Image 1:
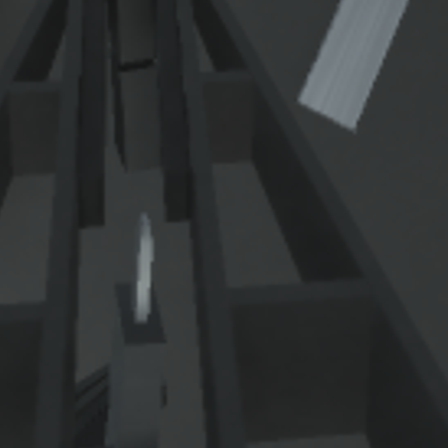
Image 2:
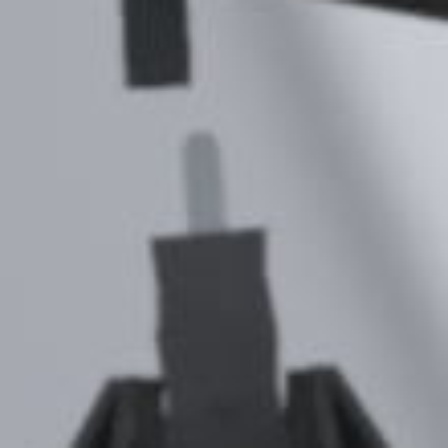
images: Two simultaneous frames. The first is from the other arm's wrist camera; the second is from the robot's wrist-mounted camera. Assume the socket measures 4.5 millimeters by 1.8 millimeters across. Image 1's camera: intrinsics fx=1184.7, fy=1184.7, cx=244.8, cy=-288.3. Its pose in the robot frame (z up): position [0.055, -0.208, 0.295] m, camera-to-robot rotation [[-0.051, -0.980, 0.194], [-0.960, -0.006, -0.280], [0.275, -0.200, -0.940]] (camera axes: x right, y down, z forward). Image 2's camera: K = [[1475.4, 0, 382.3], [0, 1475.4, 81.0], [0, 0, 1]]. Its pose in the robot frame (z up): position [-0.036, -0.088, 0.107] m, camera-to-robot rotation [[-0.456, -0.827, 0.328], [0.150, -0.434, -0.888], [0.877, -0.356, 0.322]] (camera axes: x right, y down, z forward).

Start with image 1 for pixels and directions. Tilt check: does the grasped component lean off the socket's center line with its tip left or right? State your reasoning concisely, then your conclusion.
Tip at [145, 219]
30 mm back along its center line: [131, 436]
If it were straight, that would be at [156, 429]
The difference has a component of 25.1 px left
At about 7.8 px/mm, that's 25.1 / 7.8 = 3.2 mm
Its tail end leans asin(3.2 / 30) = 6° that way, so its tip points right
Answer: right
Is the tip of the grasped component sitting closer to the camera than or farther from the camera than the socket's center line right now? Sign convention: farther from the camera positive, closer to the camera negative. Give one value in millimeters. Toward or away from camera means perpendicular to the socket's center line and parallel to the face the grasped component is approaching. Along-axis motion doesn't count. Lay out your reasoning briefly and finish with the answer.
Image 1: tip at [145, 219], socket at [138, 155]
Image 2: tip at [199, 133], socket at [158, 81]
Let g be the gap along the axis, d the offset away from image 1's camera, and s the offset to the right in image 1
s ≈ 0.4 mm
In image 1 it looks 7.6 mm out along the axis: 0.86 g - 0.51 d = 7.6
In image 2 it looks 4.2 mm across the axis (right is positive): -0.99 d + 0.13 s = 4.2
Solving: g = 6.4 mm, d = -4.2 mm
Answer: -4.2
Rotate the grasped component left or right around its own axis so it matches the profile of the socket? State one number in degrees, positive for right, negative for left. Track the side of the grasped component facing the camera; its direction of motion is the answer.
5
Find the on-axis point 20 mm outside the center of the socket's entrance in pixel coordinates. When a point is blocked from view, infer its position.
[145, 295]
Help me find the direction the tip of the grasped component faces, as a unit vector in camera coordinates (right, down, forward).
[0.07, -0.99, -0.13]
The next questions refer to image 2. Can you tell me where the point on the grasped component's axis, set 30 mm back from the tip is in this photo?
[222, 402]
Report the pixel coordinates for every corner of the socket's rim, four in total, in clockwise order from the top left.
[137, 79], [178, 77], [178, 83], [137, 84]
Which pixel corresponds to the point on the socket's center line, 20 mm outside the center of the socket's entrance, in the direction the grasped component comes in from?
[167, 257]
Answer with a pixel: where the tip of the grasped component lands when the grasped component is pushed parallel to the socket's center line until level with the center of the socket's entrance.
[196, 79]
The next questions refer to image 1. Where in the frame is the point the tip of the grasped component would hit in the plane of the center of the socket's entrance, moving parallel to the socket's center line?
[142, 173]
